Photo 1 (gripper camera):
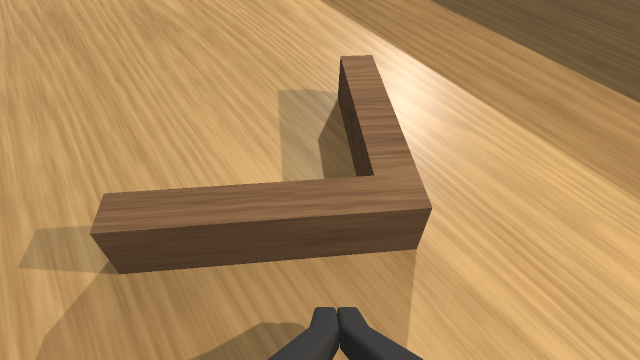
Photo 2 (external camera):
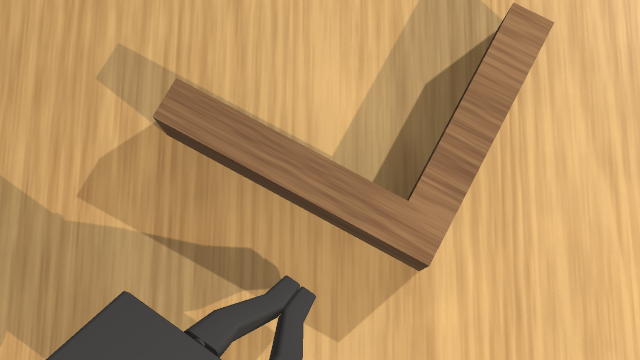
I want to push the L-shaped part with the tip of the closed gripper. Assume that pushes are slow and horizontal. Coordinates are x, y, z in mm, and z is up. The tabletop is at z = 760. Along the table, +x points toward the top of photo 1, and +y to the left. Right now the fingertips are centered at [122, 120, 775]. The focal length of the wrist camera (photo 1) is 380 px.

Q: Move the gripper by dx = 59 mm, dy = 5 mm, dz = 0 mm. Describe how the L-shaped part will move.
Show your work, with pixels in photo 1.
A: The push goes from [336, 318] to [322, 204].
In photo 1, it goes mostly up.
The center of mass is at [319, 175].
The push's line passes through the center of mass.
Pushing up, through the center of mass, slides it with almost no turn.
Answer: It slides along with almost no turn.

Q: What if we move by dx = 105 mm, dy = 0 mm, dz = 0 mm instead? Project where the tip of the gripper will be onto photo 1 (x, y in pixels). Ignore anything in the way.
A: [331, 142]

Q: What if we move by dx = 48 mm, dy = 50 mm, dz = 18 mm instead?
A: [225, 196]

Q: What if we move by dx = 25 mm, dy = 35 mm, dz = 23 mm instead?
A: [248, 234]

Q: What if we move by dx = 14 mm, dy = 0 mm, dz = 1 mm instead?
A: [335, 284]
